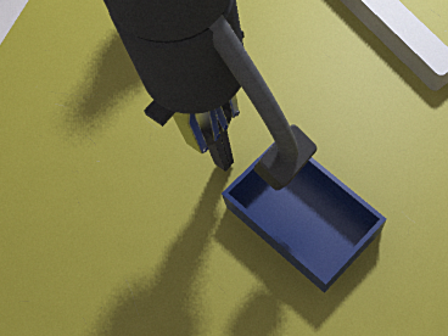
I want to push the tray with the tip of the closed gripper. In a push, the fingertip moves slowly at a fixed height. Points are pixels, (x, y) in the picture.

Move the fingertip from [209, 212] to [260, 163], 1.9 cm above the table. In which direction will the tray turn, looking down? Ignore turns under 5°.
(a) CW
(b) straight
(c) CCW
a
